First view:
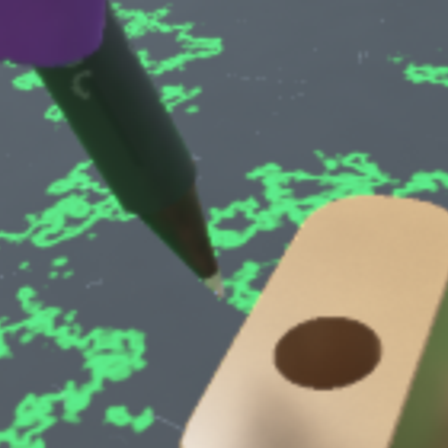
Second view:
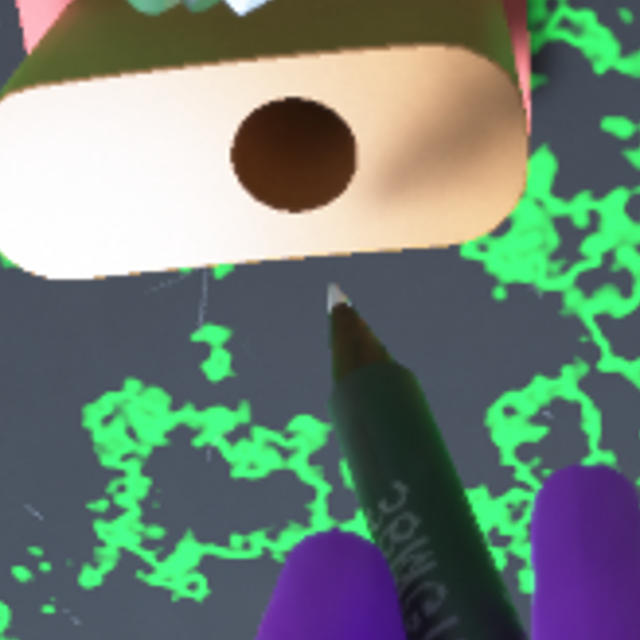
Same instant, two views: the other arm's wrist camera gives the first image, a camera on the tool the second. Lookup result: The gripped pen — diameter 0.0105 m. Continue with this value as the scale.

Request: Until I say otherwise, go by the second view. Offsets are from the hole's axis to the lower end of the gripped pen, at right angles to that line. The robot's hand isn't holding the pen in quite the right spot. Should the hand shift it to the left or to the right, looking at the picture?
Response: It should shift it to the left.
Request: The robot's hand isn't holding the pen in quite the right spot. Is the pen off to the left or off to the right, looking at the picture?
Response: It's off to the right.
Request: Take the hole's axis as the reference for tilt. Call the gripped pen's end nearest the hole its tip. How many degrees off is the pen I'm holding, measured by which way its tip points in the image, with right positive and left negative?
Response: -15°
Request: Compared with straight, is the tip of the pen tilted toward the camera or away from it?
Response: The tip is tilted 4° toward the camera.
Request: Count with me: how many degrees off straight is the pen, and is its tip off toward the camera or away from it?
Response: 4 degrees, toward the camera.
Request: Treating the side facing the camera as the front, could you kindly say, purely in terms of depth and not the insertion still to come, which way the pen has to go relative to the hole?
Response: Toward the front
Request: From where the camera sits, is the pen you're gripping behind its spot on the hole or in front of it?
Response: Behind
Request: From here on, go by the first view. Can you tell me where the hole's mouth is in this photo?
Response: (327, 351)
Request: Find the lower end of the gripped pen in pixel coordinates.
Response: (222, 296)
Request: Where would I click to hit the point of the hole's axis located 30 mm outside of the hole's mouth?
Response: (308, 174)
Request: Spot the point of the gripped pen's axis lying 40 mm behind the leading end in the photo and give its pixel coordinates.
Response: (93, 73)
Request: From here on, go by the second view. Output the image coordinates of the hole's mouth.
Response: (294, 156)
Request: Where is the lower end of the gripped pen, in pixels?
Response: (331, 286)
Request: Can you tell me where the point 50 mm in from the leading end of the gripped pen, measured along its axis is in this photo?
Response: (443, 580)
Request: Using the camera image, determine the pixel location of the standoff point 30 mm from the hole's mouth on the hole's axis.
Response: (273, 267)
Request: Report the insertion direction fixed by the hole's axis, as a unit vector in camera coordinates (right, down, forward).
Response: [-0.07, -0.66, 0.75]
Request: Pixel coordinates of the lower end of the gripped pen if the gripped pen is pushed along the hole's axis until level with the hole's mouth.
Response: (335, 244)
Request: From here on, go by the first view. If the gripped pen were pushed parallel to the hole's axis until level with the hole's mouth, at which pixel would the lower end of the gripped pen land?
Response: (235, 356)
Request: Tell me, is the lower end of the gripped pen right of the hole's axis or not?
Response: No
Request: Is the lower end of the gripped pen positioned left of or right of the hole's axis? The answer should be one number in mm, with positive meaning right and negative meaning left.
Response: -13.5
